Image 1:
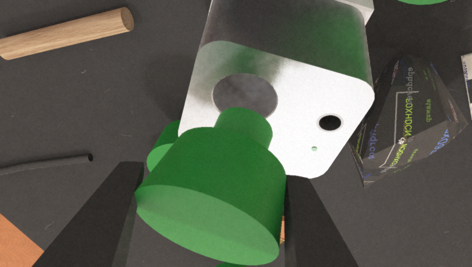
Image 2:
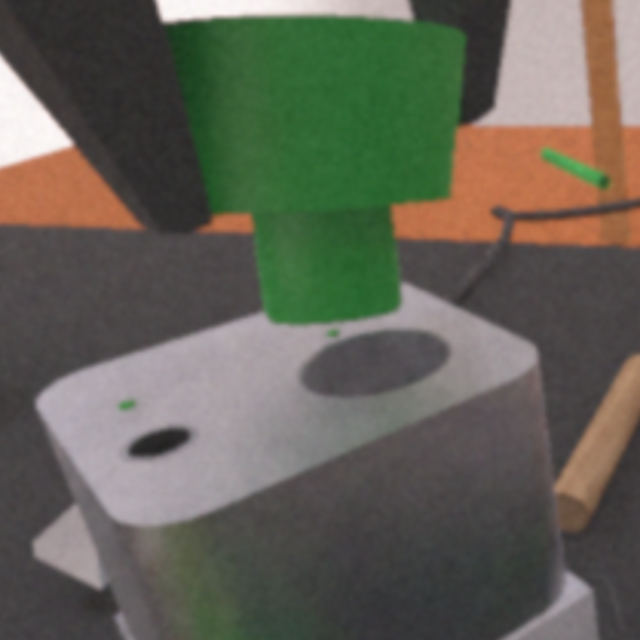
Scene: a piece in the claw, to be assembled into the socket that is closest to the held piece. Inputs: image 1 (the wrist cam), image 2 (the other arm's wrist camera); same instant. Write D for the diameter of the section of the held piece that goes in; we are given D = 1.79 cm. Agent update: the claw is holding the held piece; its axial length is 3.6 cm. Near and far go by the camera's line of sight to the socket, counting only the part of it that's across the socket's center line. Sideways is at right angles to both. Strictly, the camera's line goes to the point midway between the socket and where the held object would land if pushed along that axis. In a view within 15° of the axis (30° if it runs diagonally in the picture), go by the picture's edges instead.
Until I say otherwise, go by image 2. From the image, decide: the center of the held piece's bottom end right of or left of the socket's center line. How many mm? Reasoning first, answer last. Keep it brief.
Tip at (336, 313), socket at (376, 360)
Gap along the axis ≈ 6.7 mm
Pushed straight in, it lands at (346, 357)
Its miss has a component of 28.4 px left
Scale that way ≈ 7.5 px/mm
Offset = 28.4 / 7.5 = 3.8 mm
So: Left, 3.8 mm

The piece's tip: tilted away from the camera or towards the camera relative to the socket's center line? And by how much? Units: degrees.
Towards, 13 deg

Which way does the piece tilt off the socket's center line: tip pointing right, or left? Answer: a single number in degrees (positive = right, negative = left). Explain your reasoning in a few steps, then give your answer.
Tip at (336, 313)
30 mm back along its center line: (308, 88)
If it were straight, that would be at (284, 92)
The difference has a component of 24.0 px right
At about 8.33 px/mm, that's 24.0 / 8.33 = 2.9 mm
Its tail end leans asin(2.9 / 30) = 6° that way, so its tip points left
So: -6

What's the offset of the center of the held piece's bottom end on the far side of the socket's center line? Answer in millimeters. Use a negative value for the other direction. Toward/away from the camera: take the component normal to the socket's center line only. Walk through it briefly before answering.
Image 2: tip at (336, 313), socket at (376, 360)
Image 1: tip at (246, 125), socket at (244, 99)
Let g be the gap along the axis, d the offset away from image 2's camera, and s the offset to the right in image 2
s ≈ -3.8 mm
In image 2 it looks 7.4 mm out along the axis: 0.91 g + 0.42 d + 0.01 s = 7.4
In image 1 it looks 1.7 mm across the axis (right is positive): -0.51 d - 0.86 s = 1.7
Solving: g = 6.8 mm, d = 3.1 mm
So: 3.1
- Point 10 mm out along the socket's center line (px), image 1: (241, 122)
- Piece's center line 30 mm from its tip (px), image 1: (211, 209)
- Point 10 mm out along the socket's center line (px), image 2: (361, 294)
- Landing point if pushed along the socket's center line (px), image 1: (248, 110)

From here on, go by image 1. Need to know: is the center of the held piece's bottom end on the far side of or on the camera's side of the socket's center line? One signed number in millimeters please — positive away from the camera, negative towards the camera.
4.6

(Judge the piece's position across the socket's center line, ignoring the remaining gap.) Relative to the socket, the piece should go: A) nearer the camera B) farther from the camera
A
